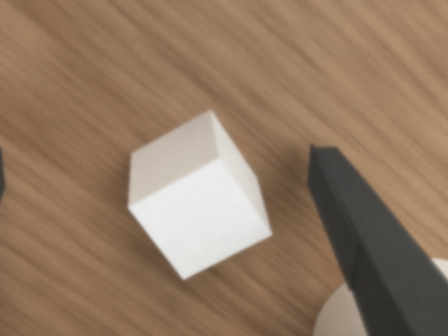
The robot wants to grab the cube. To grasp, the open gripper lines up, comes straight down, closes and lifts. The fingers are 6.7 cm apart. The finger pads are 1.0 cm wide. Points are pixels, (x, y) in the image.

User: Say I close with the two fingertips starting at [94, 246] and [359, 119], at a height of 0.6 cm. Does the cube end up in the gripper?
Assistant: Yes.
